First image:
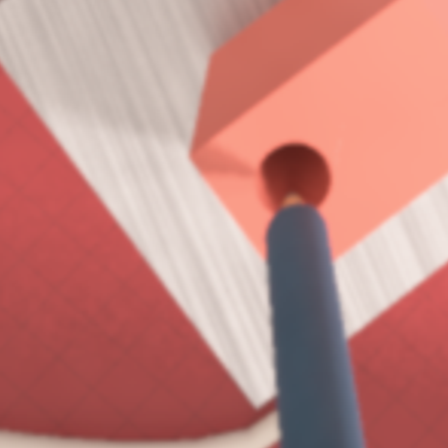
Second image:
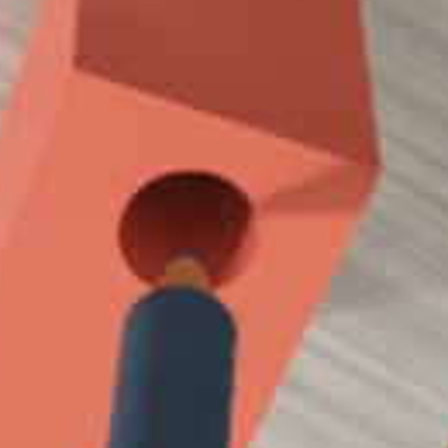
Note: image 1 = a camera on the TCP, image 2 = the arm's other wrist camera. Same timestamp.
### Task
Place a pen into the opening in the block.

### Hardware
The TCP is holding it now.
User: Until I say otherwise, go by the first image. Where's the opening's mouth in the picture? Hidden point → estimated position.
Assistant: x=293, y=180
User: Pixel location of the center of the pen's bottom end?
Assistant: x=291, y=195
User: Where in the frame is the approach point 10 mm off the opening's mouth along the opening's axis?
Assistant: x=291, y=213
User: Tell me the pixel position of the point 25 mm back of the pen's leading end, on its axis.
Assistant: x=302, y=282
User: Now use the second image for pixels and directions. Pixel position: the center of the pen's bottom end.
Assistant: x=187, y=251
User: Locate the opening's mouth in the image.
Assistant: x=188, y=234
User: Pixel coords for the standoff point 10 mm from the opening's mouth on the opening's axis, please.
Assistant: x=188, y=292
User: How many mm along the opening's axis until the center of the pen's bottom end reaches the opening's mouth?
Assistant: 4.0 mm
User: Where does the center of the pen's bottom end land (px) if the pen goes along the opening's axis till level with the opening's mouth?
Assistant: x=187, y=229
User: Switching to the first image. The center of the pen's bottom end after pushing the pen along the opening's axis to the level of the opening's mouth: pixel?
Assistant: x=292, y=183
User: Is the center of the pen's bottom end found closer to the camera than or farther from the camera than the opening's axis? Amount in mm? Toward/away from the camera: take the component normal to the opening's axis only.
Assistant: 0.5 mm farther
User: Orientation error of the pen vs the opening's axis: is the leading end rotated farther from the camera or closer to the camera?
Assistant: Farther
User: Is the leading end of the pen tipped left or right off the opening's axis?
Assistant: Left
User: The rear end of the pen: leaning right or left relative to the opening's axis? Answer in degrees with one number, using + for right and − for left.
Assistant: 5
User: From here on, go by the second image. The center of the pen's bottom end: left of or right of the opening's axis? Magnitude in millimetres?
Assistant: 0.1 mm left
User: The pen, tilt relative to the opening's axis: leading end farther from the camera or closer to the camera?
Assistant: Closer
